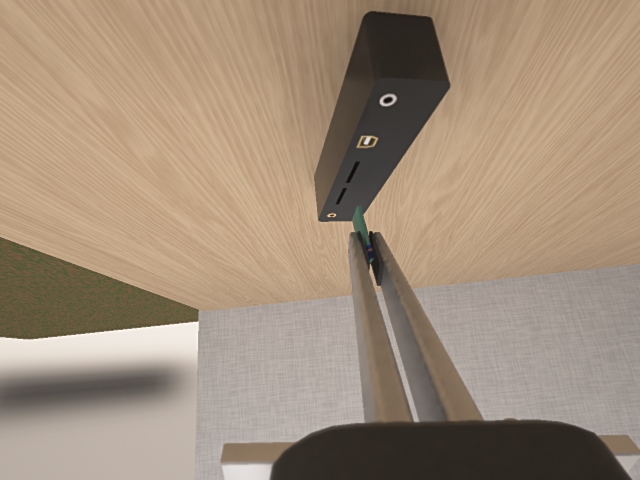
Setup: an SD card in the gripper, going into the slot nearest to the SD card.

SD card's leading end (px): (356, 212)
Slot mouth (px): (352, 172)
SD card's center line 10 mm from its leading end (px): (360, 228)
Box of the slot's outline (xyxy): [345, 161, 360, 182]
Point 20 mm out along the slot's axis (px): (356, 201)
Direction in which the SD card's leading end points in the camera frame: [-0.20, -0.94, 0.29]
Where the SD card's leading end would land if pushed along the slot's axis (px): (351, 176)
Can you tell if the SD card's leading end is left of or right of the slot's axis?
Left
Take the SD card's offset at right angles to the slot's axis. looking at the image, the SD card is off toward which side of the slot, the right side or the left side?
the left side
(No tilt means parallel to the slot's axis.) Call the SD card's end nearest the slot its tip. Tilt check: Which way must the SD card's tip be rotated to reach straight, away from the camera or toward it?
The tip must be rotated 4° away from the camera.
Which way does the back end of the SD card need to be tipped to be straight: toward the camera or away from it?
The back end needs to be tipped toward the camera.
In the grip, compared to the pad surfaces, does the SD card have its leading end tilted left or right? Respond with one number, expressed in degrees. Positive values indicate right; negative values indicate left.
-11
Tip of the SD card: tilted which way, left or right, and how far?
6° to the left
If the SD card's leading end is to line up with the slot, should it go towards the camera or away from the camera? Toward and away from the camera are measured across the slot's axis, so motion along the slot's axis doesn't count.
Towards
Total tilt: 7°
